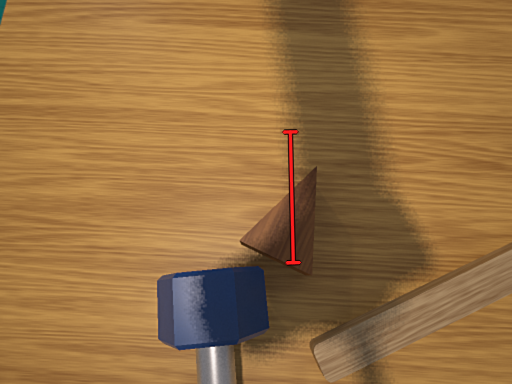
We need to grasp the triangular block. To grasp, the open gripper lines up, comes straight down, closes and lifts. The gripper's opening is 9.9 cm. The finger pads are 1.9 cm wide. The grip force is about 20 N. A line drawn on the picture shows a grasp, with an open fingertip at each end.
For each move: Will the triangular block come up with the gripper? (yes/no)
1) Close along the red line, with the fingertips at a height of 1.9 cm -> no
